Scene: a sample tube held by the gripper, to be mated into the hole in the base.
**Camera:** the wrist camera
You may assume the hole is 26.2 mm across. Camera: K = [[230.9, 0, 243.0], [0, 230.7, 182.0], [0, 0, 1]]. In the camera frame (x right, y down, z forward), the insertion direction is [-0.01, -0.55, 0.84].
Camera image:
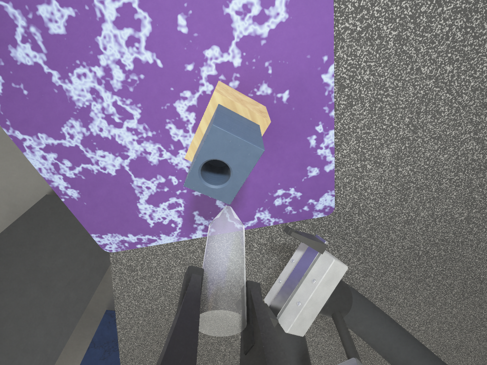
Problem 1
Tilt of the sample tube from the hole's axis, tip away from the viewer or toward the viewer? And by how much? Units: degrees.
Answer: 0°

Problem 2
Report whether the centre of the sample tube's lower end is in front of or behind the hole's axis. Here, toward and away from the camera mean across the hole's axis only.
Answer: behind

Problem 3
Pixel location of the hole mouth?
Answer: (215,174)

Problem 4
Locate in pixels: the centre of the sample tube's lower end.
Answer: (228,208)

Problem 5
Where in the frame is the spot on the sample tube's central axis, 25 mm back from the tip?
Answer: (226,234)

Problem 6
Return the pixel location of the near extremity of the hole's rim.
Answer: (216,160)

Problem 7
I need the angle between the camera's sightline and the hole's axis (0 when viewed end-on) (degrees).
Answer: 32

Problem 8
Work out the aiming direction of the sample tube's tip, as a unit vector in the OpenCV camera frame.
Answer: [-0.01, -0.55, 0.84]

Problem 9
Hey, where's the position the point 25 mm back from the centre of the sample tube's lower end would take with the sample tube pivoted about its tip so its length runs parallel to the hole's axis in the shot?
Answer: (226,234)

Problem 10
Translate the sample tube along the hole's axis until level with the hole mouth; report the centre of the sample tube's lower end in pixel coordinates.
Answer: (229,179)

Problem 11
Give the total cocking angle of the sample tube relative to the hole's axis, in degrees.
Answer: 0
